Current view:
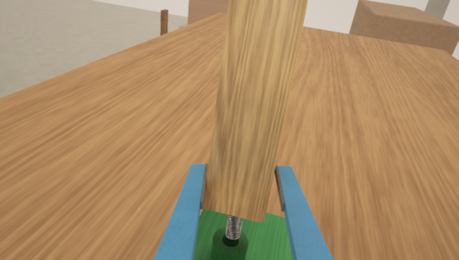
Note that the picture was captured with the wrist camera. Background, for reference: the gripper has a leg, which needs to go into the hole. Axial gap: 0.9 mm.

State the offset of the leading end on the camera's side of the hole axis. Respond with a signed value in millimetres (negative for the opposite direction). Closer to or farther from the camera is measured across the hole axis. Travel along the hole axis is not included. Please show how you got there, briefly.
Leading end at x=232, y=235, hole at x=230, y=240
Gap along the axis ≈ 0.9 mm
Pushed straight in, it lands at x=232, y=236
Its miss has a component of 3.9 px away from the camera
Scale that way ≈ 1.4 px/mm
Offset = 3.9 / 1.4 = 2.8 mm
Final answer: -2.8
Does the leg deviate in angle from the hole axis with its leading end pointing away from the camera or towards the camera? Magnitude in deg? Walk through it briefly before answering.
Leading end at x=232, y=235
50 mm back along its center line: x=246, y=150
If it were straight, that would be at x=245, y=159
The difference has a component of 10.8 px away from the camera
At about 1.09 px/mm, that's 10.8 / 1.09 = 9.9 mm
Its top leans asin(9.9 / 50) = 11° that way, so its leading end points towards the camera
Final answer: 11° towards
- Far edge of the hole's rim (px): x=231, y=233
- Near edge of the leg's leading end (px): x=231, y=239
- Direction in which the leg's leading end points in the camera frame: [-0.14, 0.95, 0.29]
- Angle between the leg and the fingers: 101°
